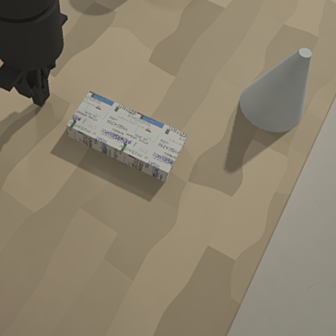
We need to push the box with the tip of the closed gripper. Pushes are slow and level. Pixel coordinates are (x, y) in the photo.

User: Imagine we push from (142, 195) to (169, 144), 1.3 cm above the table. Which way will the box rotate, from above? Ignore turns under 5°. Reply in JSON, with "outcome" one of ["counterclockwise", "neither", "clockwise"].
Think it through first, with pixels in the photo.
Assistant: In the photo, it goes mostly up.
The center of mass is at (126, 135).
The push's line passes right of the center of mass.
Pushing up, right of the center of mass, turns it counterclockwise.
Answer: {"outcome": "counterclockwise"}
